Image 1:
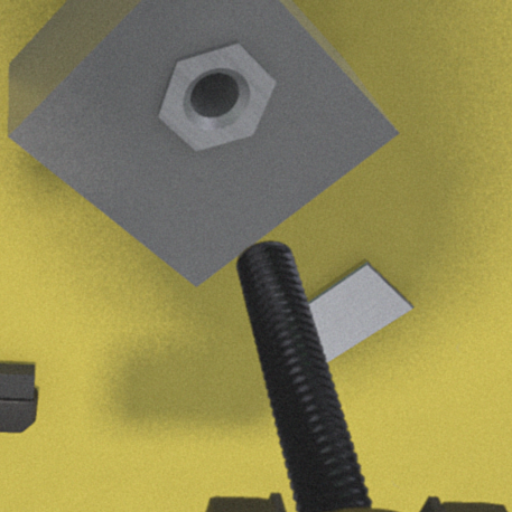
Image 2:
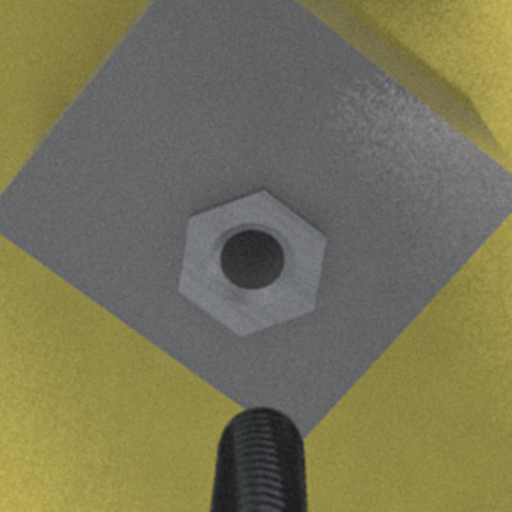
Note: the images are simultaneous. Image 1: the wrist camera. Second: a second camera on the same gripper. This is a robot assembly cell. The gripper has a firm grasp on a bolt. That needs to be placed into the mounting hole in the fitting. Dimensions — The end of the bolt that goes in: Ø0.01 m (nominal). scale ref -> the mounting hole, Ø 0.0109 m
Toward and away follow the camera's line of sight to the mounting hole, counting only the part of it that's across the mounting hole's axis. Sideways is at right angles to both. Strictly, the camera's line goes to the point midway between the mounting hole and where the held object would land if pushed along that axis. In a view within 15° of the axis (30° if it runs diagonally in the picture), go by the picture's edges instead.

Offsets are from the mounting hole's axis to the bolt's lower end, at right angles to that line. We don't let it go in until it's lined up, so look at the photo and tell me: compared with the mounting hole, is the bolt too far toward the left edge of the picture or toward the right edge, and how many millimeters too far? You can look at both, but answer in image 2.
Toward the right edge, 1.8 mm

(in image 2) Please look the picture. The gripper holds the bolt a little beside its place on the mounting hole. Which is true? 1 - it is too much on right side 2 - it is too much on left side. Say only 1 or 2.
1

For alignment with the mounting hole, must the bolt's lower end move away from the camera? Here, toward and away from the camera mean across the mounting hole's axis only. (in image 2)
Yes

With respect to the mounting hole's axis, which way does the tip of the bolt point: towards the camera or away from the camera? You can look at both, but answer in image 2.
Away

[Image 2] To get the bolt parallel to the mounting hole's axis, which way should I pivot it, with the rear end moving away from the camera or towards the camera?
Away

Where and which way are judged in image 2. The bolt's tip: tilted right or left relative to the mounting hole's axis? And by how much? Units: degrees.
Right, 1°
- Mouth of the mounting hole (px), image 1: (216, 99)
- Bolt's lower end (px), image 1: (263, 259)
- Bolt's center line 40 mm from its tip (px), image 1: (320, 459)
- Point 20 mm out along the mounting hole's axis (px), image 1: (234, 143)
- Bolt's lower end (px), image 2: (261, 446)
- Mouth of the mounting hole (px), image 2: (252, 264)
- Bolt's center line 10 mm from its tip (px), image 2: (259, 487)
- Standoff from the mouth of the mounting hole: 56.6 mm
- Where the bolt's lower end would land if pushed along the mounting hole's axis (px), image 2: (263, 250)
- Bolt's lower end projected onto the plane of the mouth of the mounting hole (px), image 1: (206, 109)
